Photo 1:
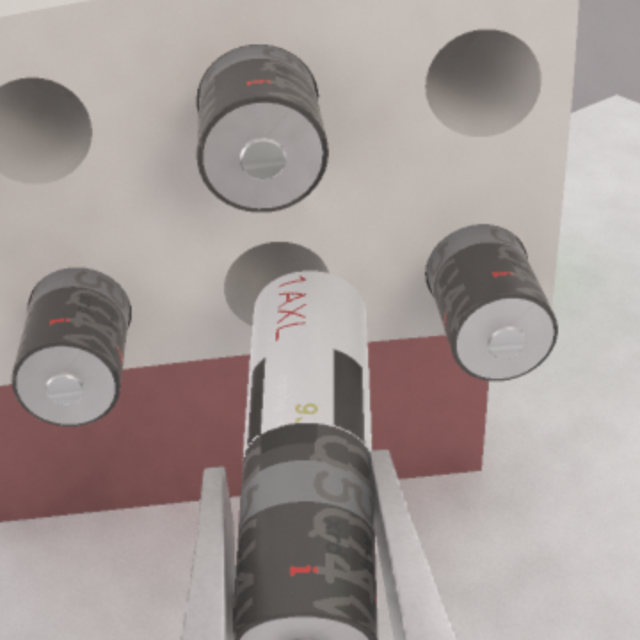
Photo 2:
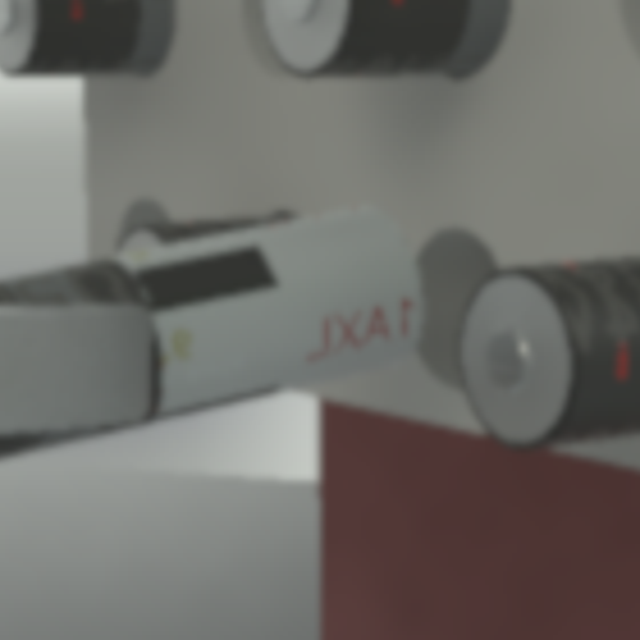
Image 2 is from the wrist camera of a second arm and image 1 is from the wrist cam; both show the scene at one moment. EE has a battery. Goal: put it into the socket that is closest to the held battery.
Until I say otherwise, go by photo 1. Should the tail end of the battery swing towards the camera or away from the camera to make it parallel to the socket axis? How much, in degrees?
7 deg towards
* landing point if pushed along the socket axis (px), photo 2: (482, 277)
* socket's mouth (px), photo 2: (456, 309)
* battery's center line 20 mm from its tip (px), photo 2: (244, 316)
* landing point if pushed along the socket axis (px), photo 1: (303, 265)
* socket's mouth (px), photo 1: (277, 287)
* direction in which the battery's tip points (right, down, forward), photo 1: [0.01, -0.81, 0.59]
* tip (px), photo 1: (309, 312)
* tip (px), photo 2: (381, 286)
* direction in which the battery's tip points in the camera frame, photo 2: [0.89, -0.23, 0.40]

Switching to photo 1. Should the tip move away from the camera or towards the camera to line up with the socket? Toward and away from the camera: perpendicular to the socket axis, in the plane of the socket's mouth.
away
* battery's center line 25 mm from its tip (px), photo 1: (308, 411)
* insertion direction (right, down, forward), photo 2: [0.84, -0.13, 0.52]

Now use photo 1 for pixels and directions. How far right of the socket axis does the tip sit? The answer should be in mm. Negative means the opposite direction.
5.7

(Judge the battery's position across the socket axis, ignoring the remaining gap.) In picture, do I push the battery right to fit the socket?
No
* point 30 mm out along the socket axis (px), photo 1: (286, 378)

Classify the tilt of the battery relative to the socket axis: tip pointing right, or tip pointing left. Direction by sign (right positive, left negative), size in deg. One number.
6

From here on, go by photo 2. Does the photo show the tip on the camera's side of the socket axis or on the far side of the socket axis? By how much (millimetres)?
6.2 mm to the camera's side

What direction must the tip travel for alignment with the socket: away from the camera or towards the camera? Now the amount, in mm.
6.2 mm away
